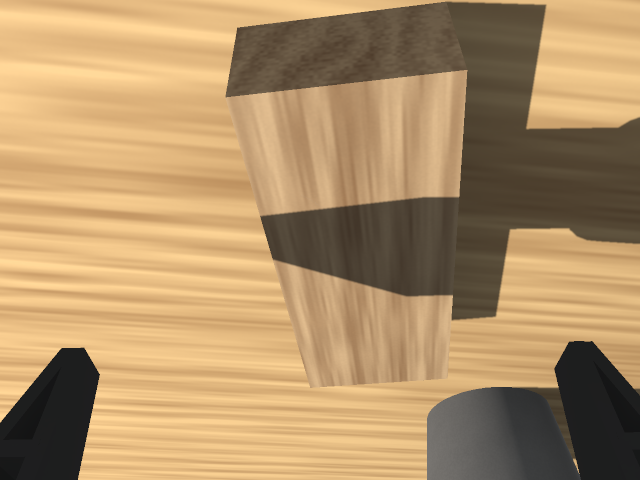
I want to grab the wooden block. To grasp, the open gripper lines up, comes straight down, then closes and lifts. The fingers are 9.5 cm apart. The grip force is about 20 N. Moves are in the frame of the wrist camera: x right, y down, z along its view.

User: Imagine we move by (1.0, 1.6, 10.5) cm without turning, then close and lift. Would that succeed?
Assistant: No

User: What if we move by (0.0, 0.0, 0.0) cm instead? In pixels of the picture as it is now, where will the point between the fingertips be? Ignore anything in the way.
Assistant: (325, 358)

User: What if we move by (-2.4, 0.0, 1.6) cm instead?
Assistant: (220, 344)

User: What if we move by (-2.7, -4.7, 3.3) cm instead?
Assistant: (219, 149)

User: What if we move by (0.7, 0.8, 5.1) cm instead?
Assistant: (347, 351)

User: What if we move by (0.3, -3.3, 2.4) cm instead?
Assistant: (336, 203)

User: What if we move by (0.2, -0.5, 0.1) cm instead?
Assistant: (333, 333)

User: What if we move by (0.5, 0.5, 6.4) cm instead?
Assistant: (340, 334)
